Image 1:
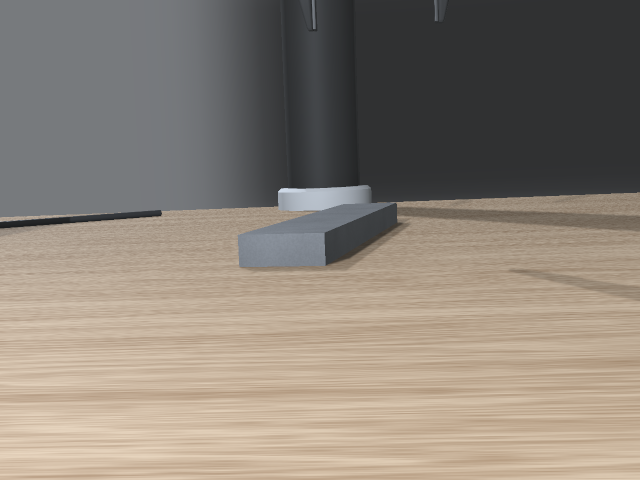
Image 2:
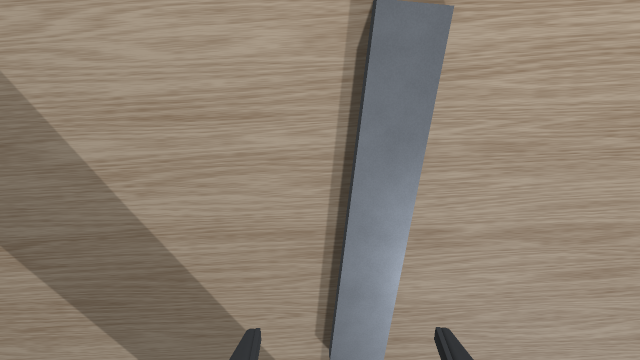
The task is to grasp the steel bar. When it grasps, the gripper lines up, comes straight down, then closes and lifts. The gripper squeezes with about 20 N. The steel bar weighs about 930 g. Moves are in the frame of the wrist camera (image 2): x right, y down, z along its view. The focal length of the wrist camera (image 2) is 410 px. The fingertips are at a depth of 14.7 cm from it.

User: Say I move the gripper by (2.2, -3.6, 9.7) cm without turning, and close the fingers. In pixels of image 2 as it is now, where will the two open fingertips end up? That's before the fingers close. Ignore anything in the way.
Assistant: (321, 211) and (425, 211)

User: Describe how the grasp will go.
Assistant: It's held firmly, and lifts cleanly.
